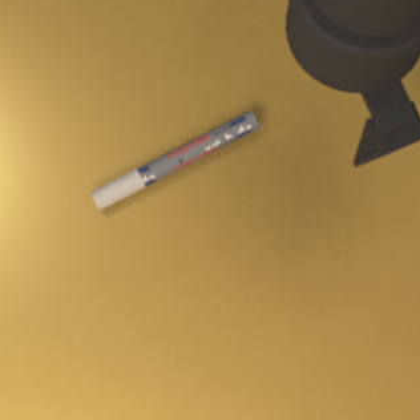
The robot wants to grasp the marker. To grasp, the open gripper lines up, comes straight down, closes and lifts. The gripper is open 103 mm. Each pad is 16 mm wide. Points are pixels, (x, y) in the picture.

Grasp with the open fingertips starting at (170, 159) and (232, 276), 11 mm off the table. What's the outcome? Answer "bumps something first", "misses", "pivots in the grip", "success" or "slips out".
bumps something first
